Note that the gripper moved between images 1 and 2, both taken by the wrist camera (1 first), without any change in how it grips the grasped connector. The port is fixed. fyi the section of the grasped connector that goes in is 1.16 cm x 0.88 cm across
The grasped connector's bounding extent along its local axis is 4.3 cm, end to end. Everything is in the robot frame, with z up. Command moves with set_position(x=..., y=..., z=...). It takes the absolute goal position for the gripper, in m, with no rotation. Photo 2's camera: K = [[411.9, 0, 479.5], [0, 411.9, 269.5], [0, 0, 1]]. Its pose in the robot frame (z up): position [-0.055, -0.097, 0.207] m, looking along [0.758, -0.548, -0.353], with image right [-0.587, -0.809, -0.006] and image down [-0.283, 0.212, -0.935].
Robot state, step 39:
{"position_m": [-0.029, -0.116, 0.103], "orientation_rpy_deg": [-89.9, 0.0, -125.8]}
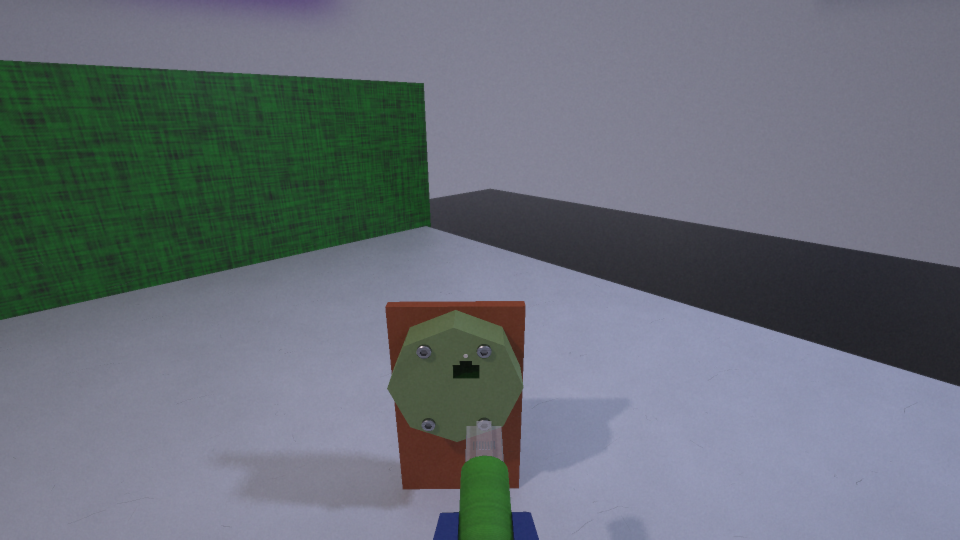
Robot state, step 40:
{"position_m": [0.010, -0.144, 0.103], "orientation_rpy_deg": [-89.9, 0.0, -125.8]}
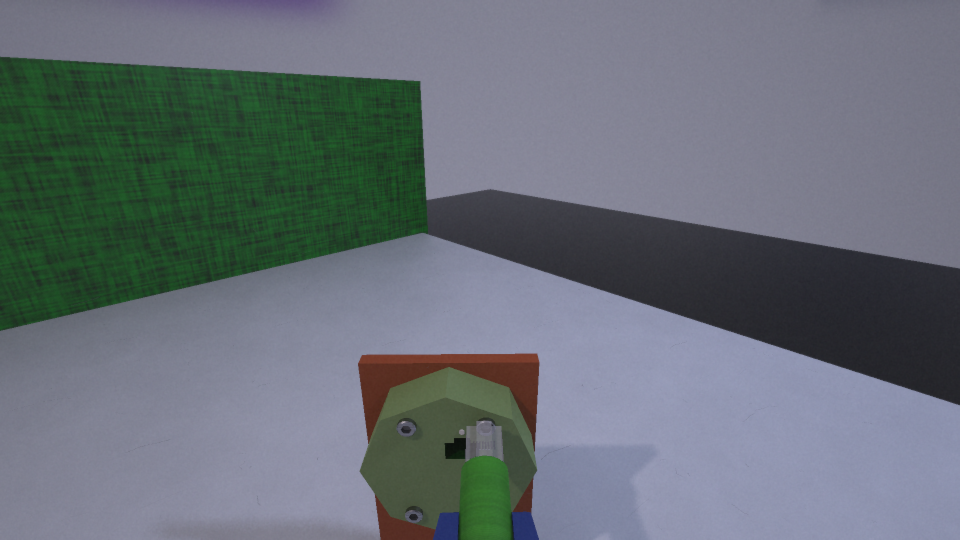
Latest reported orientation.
[-89.9, 0.0, -125.8]
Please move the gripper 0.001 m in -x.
set_position(x=0.009, y=-0.144, z=0.103)
